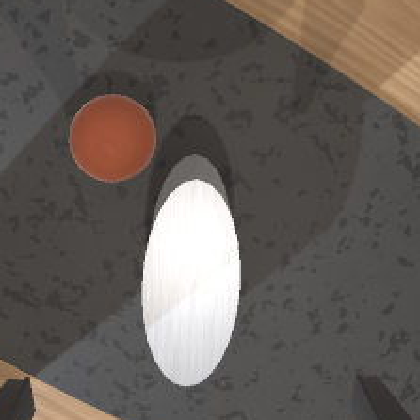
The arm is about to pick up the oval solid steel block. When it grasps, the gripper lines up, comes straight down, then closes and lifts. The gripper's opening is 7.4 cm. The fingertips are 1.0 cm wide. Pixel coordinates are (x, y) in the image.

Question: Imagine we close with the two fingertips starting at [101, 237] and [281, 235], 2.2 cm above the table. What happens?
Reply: It's held firmly, and lifts cleanly.
